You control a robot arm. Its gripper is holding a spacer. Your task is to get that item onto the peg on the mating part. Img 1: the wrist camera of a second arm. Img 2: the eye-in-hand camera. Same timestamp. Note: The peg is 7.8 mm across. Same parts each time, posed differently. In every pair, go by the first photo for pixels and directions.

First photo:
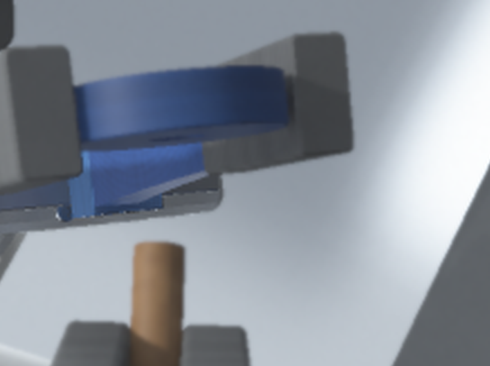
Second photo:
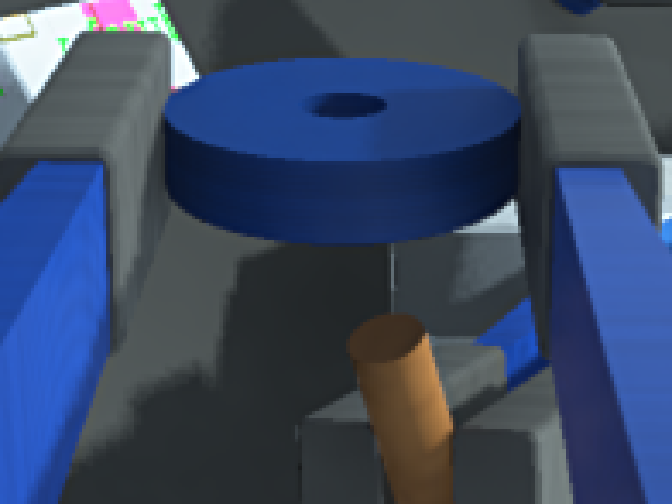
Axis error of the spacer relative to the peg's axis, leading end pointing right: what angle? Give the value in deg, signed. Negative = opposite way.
9

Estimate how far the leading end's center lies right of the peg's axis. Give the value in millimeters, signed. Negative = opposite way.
1.8

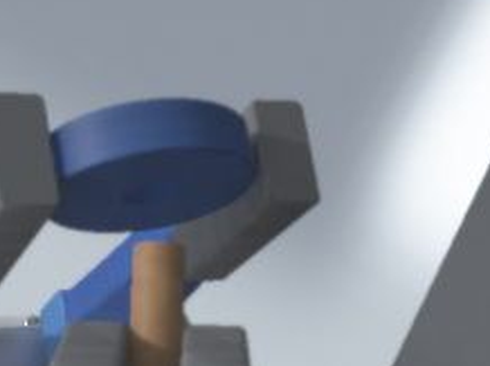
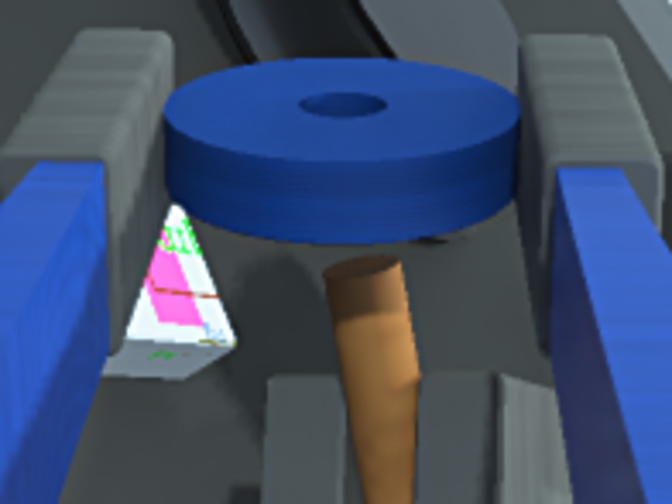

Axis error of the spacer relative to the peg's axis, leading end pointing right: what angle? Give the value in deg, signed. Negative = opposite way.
12

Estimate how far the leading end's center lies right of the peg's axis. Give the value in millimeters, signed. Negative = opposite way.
-1.9

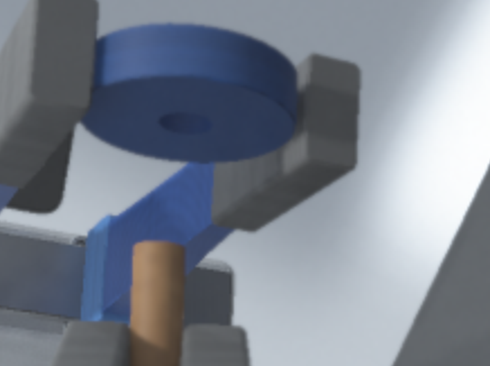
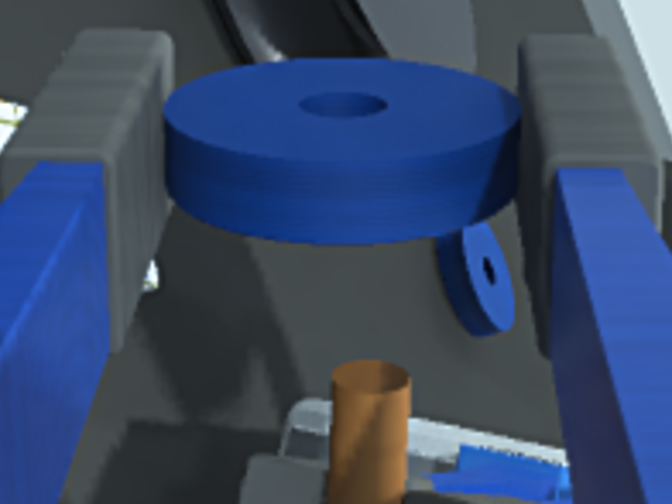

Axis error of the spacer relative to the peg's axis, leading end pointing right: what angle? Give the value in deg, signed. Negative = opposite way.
-2

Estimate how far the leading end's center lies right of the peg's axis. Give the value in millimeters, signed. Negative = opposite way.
3.3

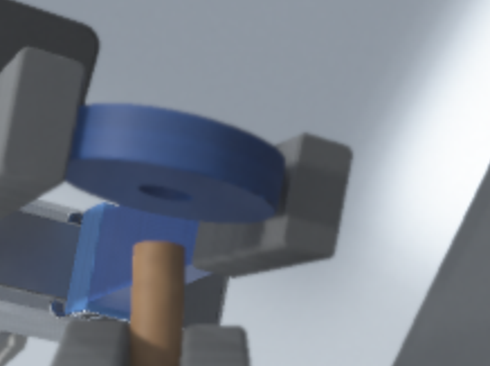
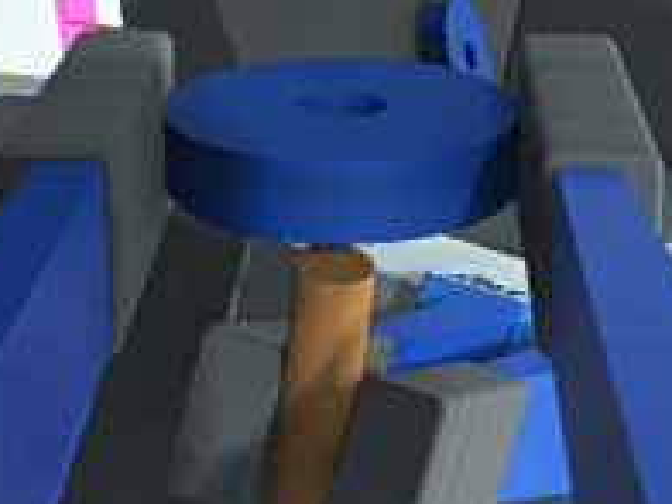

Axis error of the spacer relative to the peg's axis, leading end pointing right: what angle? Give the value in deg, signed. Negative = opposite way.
-9

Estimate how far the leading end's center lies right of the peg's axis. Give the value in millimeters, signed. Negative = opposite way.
0.6

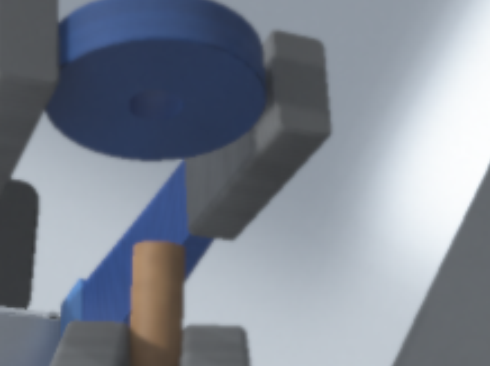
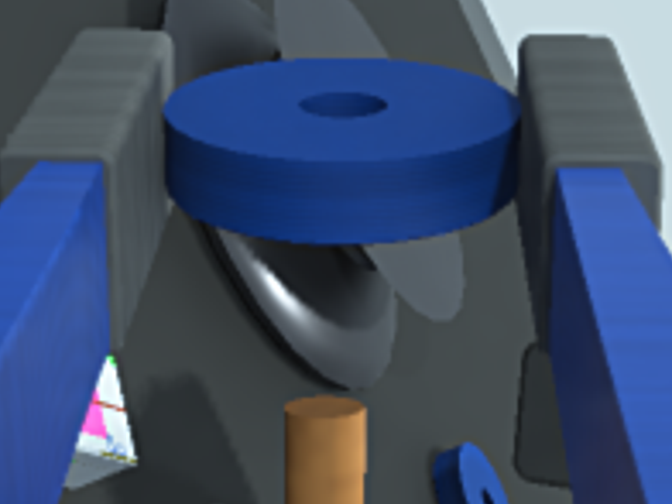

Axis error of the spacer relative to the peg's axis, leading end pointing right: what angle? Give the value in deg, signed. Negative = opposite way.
4

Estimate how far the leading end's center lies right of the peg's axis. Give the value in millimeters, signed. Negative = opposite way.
-1.4
